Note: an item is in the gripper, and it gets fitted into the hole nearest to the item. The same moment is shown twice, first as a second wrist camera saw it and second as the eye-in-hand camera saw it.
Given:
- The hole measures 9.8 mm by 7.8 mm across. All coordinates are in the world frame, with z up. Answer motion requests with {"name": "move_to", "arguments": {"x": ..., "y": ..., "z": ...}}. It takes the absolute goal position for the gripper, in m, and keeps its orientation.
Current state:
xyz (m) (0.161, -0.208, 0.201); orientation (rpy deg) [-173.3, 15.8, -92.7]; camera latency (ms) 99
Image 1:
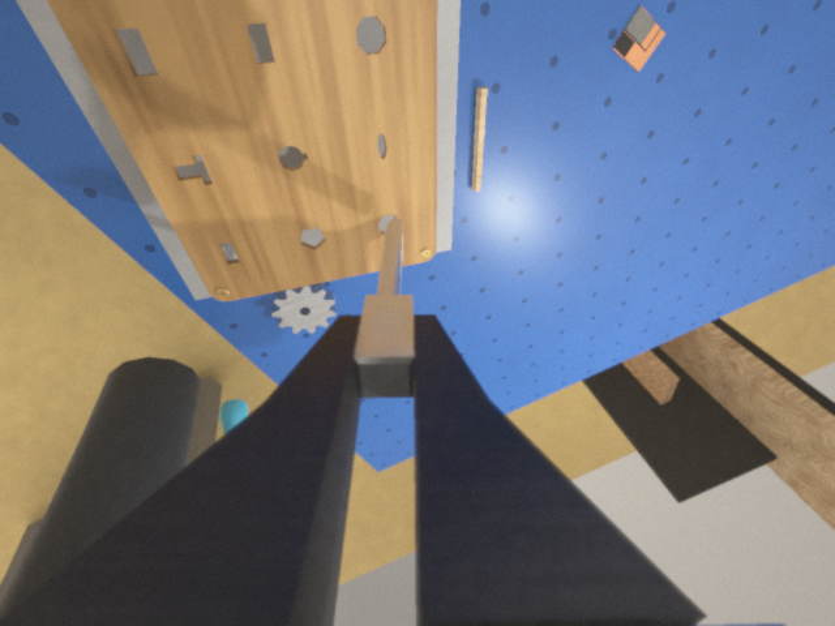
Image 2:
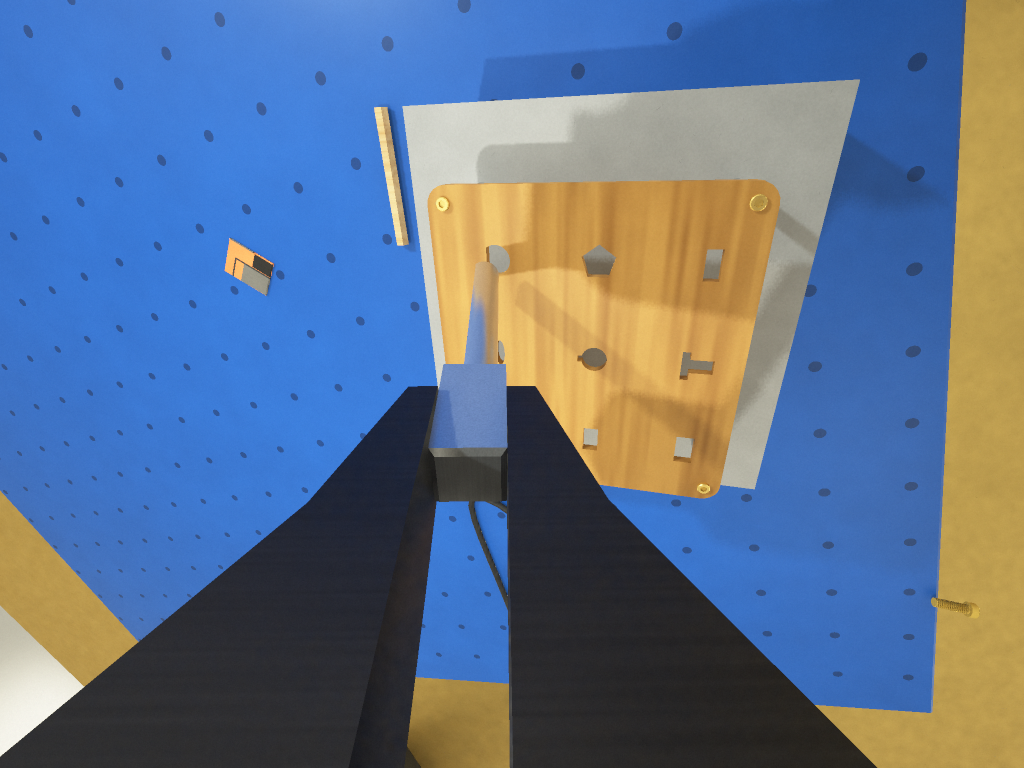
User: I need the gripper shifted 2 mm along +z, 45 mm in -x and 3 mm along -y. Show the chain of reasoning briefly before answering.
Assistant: Now at (0.161, -0.208, 0.201)
Move by (-0.045, -0.003, 0.002)
x: 0.161 - 0.045 = 0.116
y: -0.208 - 0.003 = -0.211
z: 0.201 + 0.002 = 0.203
So: {"name": "move_to", "arguments": {"x": 0.116, "y": -0.211, "z": 0.203}}

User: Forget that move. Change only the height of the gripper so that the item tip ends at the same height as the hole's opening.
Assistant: {"name": "move_to", "arguments": {"x": 0.161, "y": -0.208, "z": 0.192}}

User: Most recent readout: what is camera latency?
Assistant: 99 ms
